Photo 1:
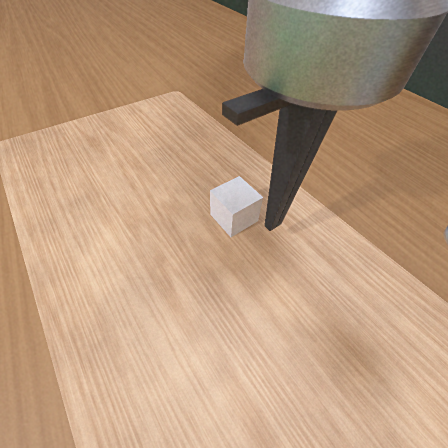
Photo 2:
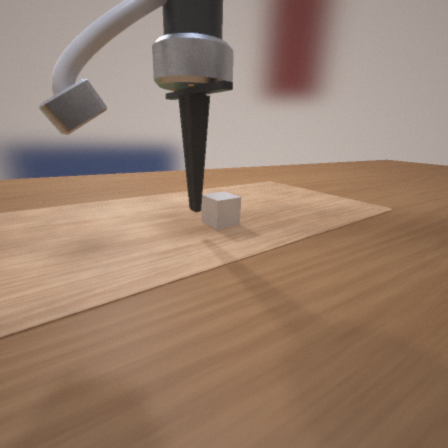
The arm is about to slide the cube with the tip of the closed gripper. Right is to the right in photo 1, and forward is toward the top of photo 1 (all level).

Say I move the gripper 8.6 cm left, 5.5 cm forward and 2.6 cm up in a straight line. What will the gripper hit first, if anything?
The cube
